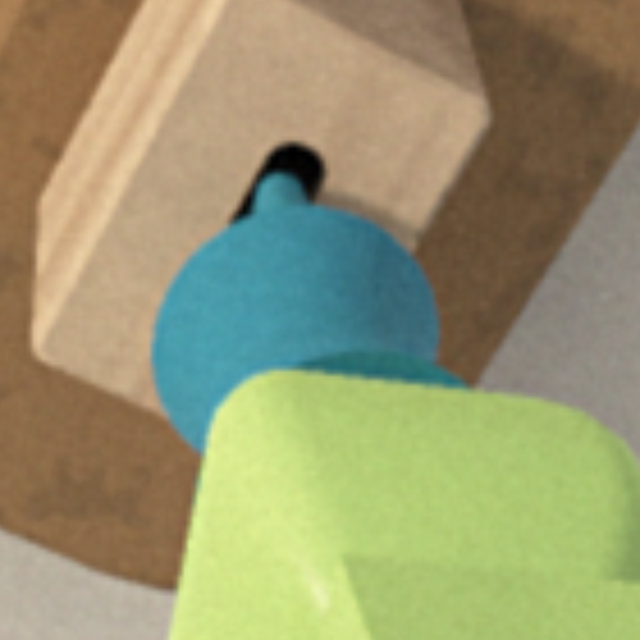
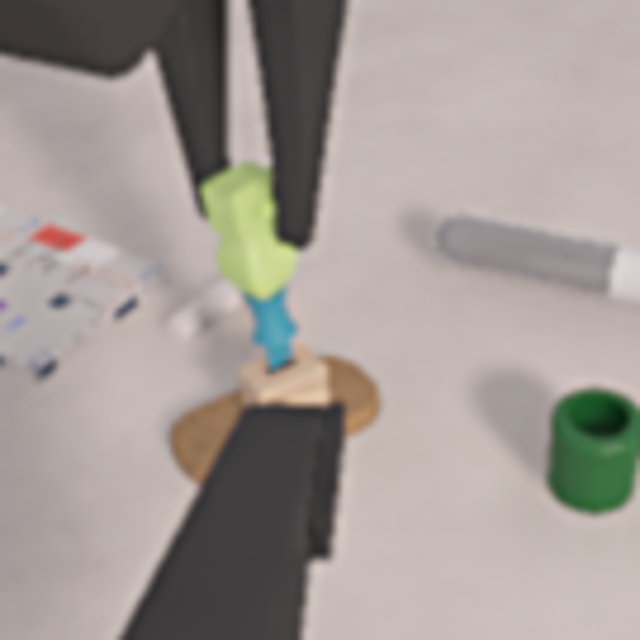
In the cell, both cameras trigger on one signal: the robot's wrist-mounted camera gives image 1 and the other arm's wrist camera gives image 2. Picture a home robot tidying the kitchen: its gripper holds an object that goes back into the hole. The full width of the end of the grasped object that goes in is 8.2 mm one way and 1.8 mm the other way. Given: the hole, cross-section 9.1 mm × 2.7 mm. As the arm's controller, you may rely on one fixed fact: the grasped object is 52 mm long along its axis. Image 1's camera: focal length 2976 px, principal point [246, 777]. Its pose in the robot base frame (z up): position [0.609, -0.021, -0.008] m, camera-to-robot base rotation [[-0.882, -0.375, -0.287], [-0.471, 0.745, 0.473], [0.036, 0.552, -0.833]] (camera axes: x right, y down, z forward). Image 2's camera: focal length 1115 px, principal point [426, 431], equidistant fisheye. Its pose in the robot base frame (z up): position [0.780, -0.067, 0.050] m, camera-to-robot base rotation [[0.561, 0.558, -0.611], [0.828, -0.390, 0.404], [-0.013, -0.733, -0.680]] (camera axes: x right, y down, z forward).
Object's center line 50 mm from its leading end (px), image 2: [240, 186]
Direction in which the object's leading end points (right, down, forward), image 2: [0.11, 0.75, 0.65]
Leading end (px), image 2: [281, 360]
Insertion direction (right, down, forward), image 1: [-0.04, -0.55, 0.83]
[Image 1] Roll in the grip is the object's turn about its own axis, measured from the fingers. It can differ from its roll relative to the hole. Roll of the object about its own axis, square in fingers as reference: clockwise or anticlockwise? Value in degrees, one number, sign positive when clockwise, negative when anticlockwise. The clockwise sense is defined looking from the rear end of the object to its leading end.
+9
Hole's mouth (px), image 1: [257, 236]
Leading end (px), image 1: [263, 262]
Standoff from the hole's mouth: 1.4 mm
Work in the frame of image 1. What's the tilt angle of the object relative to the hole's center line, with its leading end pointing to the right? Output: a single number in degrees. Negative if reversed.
-6
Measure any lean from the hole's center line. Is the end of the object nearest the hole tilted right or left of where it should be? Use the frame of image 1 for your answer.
left
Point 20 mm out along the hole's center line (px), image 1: [278, 454]
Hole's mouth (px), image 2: [281, 366]
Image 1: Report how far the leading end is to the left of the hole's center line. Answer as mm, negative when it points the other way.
-0.2
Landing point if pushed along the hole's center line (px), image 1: [262, 249]
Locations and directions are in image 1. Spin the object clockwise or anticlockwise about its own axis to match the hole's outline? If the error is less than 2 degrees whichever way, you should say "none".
Clockwise
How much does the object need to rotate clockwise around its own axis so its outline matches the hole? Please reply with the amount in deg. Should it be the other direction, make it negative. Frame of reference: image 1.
+17
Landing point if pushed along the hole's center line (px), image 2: [282, 365]
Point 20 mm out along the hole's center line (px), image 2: [273, 302]
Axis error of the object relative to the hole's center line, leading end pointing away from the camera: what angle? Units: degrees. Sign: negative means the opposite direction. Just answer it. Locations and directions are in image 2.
-3
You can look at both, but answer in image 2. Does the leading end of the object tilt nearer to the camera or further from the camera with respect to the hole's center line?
Nearer
